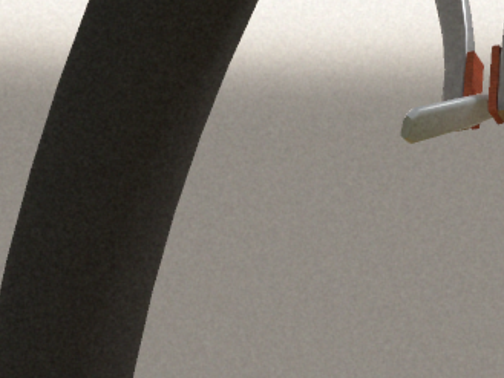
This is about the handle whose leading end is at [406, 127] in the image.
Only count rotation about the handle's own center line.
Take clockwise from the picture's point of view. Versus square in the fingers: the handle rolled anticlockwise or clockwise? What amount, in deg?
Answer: Clockwise, 28 deg

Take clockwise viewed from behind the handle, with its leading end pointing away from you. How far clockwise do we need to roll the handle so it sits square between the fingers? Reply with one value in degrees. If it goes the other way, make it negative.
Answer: 28
